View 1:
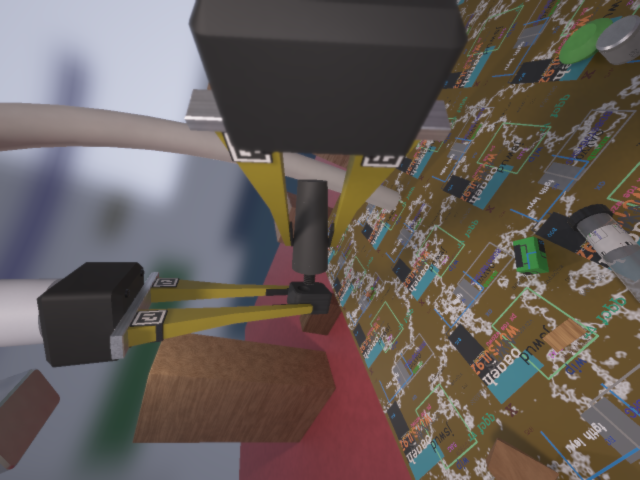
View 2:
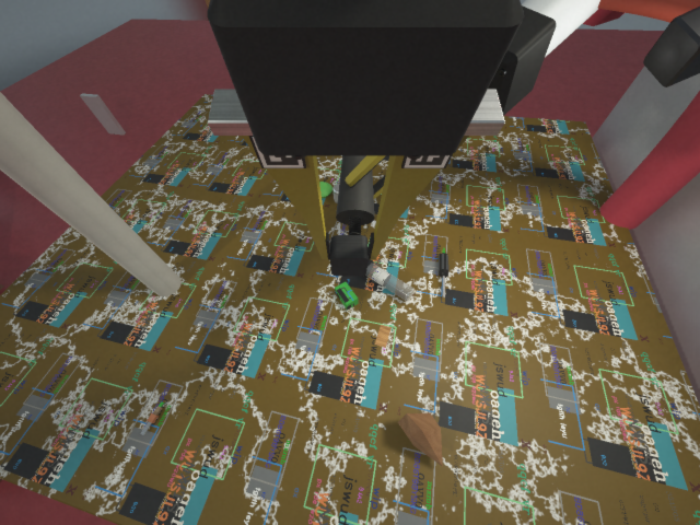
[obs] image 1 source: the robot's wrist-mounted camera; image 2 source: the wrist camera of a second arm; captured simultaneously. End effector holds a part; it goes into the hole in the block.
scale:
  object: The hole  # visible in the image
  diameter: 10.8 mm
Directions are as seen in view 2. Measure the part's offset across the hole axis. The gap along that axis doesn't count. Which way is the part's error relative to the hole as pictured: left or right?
Right
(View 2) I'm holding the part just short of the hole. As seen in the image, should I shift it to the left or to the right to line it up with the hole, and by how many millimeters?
To the left, 2 mm
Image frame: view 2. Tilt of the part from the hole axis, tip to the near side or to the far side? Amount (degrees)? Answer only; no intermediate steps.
Far side, 9 degrees
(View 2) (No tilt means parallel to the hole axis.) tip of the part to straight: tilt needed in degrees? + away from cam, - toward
-9°
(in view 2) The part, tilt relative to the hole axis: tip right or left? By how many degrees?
Left, 2 degrees
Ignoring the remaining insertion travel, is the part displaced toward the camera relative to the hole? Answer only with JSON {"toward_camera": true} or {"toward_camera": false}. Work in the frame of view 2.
{"toward_camera": false}
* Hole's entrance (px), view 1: (303, 288)
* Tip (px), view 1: (309, 282)
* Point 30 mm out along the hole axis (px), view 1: (309, 254)
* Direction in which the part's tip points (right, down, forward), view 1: [-0.04, 0.95, 0.32]
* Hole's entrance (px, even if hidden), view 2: (352, 241)
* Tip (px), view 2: (354, 235)
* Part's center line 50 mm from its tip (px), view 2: (356, 176)
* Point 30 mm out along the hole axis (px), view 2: (351, 207)
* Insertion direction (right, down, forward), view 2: [0.00, 0.92, -0.40]
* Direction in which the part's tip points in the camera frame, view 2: [-0.04, 0.97, -0.24]
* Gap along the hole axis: 6 mm
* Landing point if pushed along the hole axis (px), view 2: (354, 243)
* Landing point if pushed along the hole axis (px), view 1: (308, 289)
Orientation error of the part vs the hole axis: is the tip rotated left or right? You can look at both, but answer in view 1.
Right
